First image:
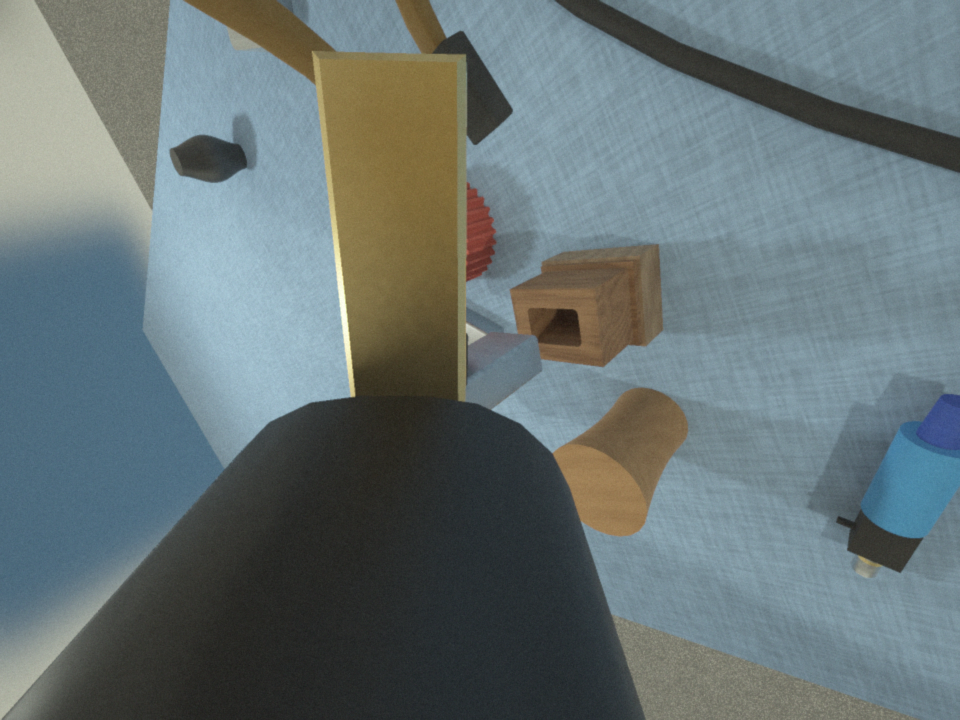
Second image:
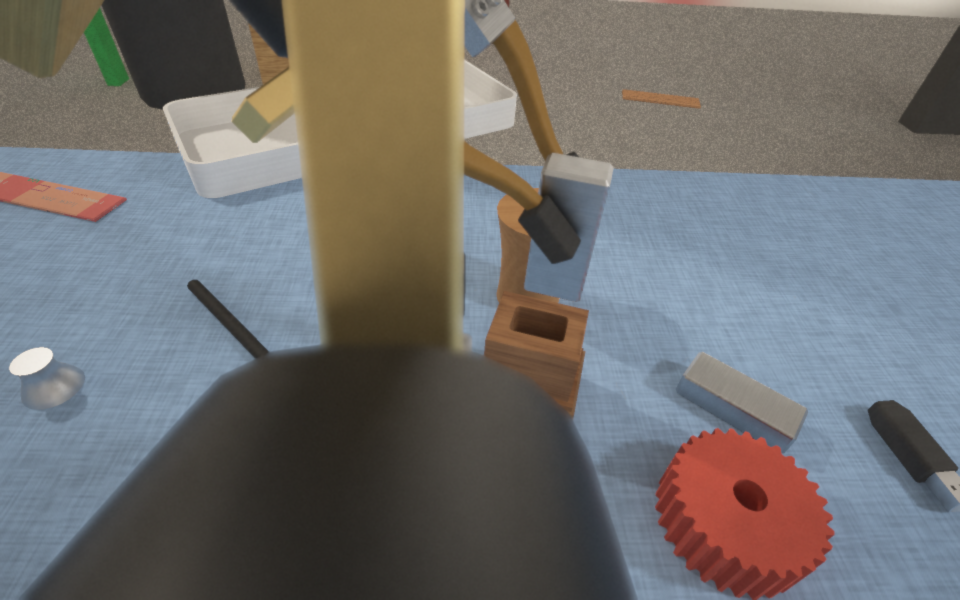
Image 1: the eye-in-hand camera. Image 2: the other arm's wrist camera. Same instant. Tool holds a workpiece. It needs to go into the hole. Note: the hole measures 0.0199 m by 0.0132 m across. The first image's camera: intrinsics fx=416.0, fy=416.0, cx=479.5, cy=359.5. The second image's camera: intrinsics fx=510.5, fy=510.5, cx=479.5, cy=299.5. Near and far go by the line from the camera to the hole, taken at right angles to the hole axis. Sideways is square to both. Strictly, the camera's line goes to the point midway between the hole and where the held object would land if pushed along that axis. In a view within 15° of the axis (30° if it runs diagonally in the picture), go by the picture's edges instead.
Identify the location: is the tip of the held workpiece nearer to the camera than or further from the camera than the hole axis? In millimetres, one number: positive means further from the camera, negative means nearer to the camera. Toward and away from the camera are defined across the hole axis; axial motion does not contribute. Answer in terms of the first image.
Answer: 3

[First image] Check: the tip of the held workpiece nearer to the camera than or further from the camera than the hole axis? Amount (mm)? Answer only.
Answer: further, 3 mm
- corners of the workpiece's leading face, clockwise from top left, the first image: (494, 333), (536, 337), (541, 367), (500, 361)
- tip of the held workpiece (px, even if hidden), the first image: (517, 349)
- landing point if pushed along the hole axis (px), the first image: (547, 329)
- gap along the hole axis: 18 mm

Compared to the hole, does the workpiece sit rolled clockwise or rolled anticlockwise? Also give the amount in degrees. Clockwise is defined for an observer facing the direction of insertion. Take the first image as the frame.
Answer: 0.0°
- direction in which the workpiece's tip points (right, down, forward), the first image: [0.66, -0.41, 0.63]
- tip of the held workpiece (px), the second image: (553, 286)
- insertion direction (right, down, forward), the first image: [0.66, -0.41, 0.64]
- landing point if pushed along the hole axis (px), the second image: (546, 322)
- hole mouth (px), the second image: (539, 323)
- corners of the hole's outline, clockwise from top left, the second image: (516, 305), (569, 317), (563, 343), (508, 329)
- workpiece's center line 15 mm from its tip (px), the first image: (486, 370)
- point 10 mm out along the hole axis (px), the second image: (542, 303)

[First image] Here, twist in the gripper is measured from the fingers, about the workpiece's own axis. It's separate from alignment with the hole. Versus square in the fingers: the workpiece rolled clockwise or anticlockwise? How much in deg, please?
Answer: anticlockwise, 9.7°
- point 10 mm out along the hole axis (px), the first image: (536, 338)
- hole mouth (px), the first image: (553, 326)
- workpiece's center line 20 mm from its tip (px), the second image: (563, 239)

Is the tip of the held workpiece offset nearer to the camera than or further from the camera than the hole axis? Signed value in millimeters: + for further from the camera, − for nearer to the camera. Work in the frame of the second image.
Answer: 1

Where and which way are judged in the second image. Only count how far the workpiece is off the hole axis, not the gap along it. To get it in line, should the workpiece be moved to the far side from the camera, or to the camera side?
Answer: To the camera side, 1 mm.

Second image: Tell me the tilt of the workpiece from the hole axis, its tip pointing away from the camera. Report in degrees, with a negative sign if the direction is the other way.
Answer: -0.1
